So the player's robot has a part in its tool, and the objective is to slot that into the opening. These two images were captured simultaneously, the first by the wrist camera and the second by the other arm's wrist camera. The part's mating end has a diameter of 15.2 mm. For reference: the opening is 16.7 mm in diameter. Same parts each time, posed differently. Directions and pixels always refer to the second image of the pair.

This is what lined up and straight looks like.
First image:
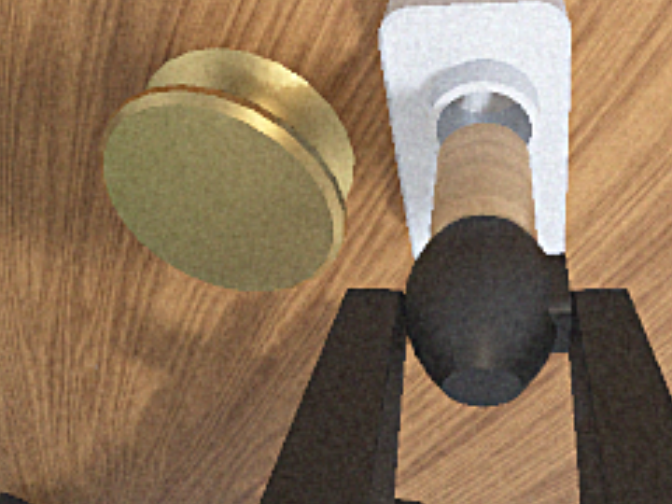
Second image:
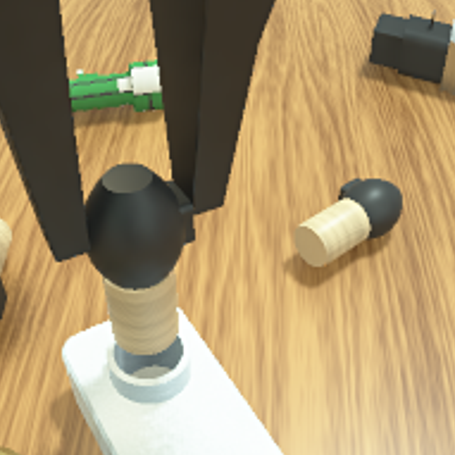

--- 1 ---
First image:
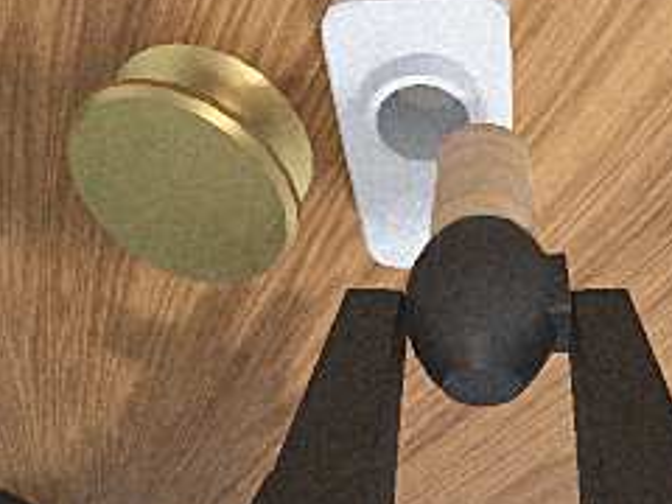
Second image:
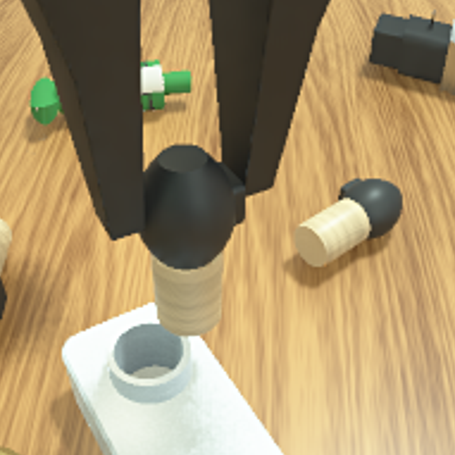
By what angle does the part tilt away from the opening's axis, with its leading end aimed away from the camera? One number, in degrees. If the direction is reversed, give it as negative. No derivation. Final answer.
0
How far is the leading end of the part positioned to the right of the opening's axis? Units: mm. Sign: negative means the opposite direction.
+10.3
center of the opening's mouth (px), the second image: (148, 350)
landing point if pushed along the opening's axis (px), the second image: (190, 336)
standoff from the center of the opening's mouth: 8.7 mm

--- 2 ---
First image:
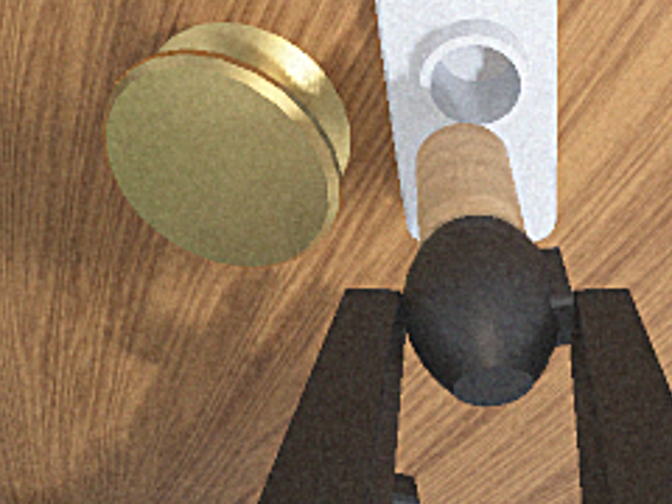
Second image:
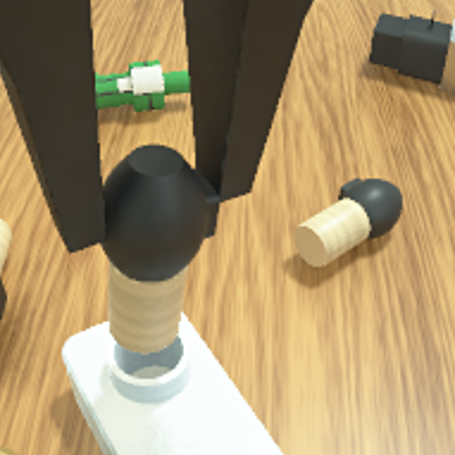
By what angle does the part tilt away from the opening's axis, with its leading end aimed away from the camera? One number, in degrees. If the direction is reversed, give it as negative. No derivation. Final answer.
+1
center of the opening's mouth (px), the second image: (148, 350)
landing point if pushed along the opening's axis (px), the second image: (149, 368)
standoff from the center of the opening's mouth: 15.5 mm
